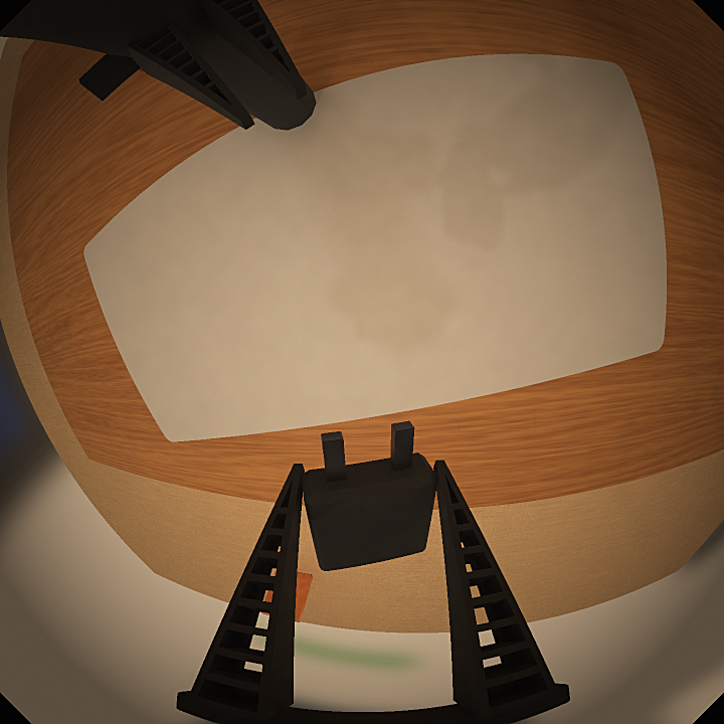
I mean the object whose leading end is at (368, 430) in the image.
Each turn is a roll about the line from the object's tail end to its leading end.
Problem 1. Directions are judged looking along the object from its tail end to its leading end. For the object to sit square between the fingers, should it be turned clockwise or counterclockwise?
counterclockwise
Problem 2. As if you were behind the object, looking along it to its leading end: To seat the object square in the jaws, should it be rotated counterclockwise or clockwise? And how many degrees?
counterclockwise, 13 degrees
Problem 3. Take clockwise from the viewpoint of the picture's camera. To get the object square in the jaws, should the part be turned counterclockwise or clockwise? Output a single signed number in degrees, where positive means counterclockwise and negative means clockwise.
-13
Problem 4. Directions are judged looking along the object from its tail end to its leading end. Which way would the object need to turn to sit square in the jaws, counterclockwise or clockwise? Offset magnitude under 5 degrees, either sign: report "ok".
counterclockwise
